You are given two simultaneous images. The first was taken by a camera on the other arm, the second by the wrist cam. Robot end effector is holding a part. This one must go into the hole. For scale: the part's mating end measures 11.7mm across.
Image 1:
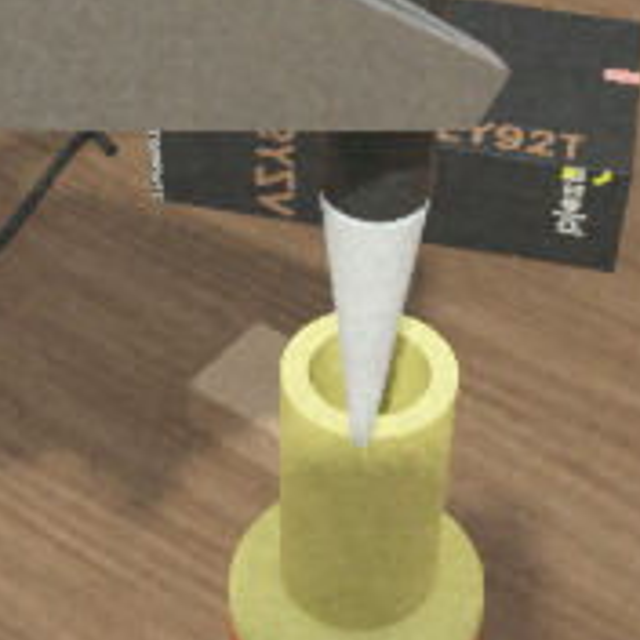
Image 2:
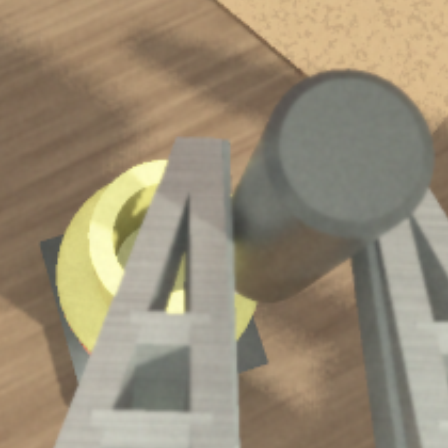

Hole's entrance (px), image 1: (369, 370)
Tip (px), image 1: (361, 438)
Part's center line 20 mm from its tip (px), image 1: (368, 320)
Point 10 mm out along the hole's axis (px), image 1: (373, 314)
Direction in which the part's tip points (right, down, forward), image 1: [-0.05, 0.79, 0.61]
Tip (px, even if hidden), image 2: (235, 284)
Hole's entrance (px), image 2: (167, 236)
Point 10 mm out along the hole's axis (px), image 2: (169, 226)
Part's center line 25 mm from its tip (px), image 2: (253, 263)
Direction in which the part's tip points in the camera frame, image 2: [-0.07, 0.30, 0.95]
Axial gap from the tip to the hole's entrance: 0.6 mm
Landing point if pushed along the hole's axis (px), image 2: (235, 284)
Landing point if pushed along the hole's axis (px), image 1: (361, 441)

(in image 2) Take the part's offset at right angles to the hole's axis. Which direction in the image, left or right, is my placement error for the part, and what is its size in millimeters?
Right, 10.0 mm

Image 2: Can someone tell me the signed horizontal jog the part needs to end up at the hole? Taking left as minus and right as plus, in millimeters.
-10.0 mm

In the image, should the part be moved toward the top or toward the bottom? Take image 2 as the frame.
Top

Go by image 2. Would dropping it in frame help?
No
